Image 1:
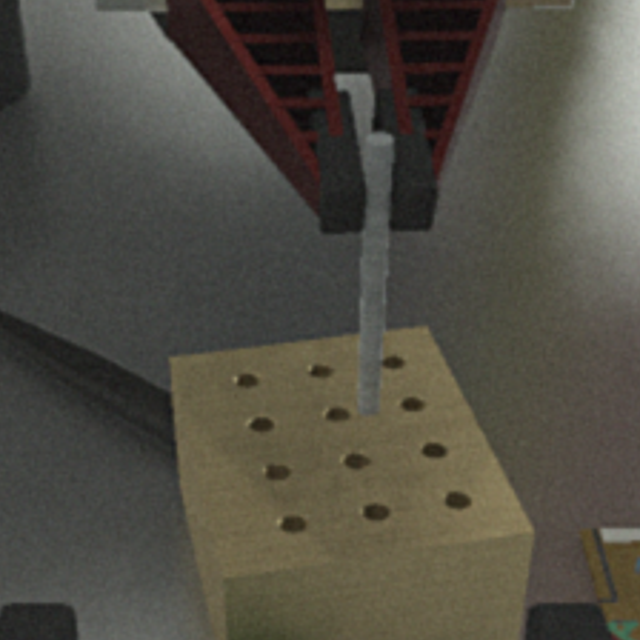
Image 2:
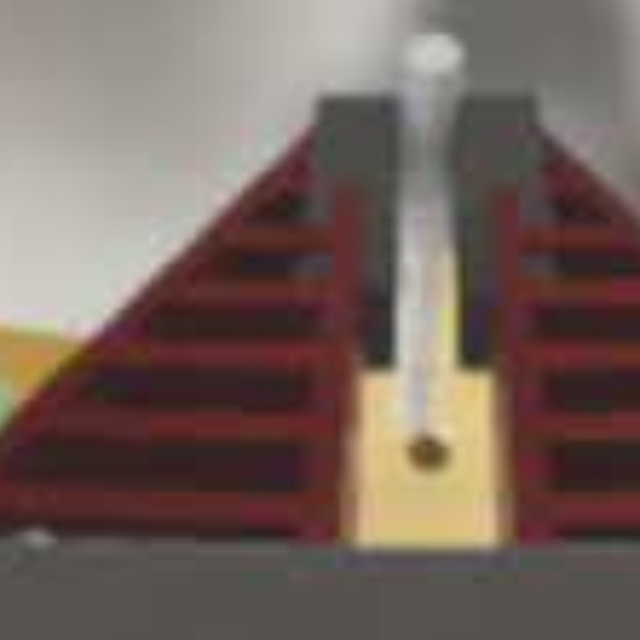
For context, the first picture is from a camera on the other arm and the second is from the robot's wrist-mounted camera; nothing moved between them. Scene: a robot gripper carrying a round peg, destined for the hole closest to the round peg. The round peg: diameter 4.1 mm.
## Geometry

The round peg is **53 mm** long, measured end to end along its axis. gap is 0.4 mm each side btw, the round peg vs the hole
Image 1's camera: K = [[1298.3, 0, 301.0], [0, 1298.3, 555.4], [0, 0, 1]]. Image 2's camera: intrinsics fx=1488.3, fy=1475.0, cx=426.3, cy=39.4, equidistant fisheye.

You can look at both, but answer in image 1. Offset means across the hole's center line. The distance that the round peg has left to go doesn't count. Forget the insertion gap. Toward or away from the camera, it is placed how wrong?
Too far away from the camera

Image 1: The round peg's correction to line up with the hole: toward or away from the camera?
Toward

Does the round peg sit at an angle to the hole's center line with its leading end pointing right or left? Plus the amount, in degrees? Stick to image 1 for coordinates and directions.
left, 0.3°

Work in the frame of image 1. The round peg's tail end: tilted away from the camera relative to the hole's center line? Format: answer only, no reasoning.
no

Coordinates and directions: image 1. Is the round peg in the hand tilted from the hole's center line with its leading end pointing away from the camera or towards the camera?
away
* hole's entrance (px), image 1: [356, 460]
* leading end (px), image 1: [368, 409]
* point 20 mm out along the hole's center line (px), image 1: [358, 370]
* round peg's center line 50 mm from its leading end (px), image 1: [379, 156]
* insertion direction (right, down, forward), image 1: [0.01, 0.74, 0.67]
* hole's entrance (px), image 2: [429, 451]
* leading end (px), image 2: [411, 420]
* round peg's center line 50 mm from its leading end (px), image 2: [431, 78]
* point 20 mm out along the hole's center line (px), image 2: [436, 361]
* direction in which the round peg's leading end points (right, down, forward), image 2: [-0.04, 0.73, 0.68]
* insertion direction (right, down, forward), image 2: [-0.03, 0.68, 0.73]
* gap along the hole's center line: 10 mm
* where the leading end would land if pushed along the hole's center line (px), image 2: [409, 463]
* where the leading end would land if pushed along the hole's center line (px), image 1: [366, 454]
